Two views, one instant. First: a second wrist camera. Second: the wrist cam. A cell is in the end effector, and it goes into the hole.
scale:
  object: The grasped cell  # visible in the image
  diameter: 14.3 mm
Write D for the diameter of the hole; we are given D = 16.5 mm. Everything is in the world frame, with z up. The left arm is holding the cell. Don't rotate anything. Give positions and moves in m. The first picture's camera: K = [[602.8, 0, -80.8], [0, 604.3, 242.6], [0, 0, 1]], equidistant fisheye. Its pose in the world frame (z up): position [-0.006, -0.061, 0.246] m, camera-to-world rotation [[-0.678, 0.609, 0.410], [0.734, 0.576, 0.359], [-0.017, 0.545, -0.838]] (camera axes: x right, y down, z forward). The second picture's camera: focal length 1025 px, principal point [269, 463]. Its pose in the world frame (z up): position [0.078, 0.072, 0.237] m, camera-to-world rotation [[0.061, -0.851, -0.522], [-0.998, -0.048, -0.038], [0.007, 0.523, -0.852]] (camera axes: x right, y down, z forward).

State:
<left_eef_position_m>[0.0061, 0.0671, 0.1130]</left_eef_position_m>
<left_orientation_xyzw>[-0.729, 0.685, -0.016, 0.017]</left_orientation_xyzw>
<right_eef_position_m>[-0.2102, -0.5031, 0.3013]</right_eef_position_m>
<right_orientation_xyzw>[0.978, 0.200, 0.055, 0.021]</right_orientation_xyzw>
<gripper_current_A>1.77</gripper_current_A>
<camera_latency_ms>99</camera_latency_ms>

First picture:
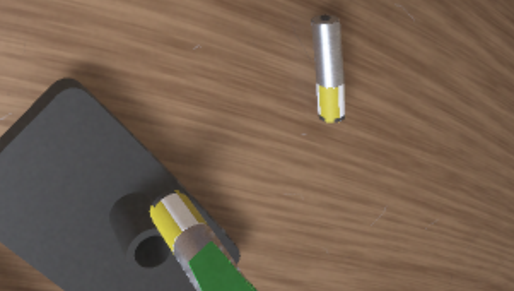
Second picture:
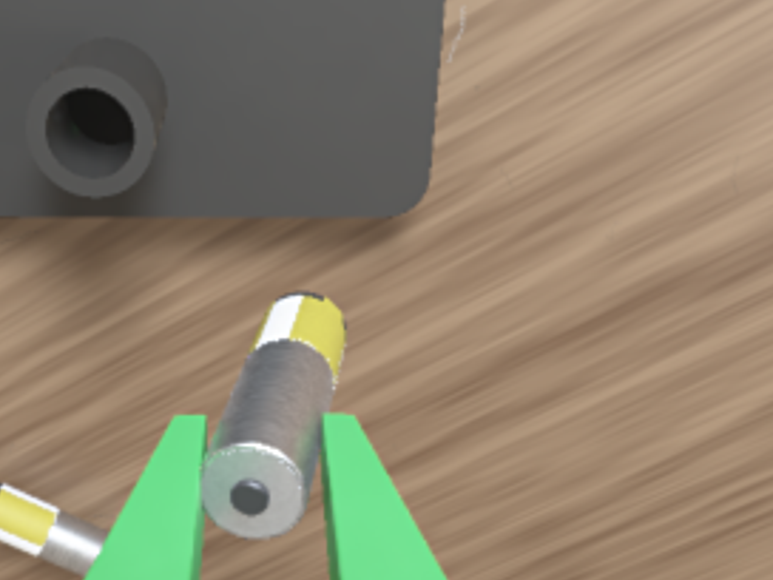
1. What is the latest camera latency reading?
99 ms
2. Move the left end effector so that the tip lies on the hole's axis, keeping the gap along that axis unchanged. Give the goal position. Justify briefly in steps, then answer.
Now at [0.0061, 0.0671, 0.1130]
Move by [0.0208, 0.0399, 0.0000]
x: 0.0061 + 0.0208 = 0.0269
y: 0.0671 + 0.0399 = 0.1070
z: 0.1130 + 0.0000 = 0.1130
Answer: [0.0269, 0.1070, 0.1130]
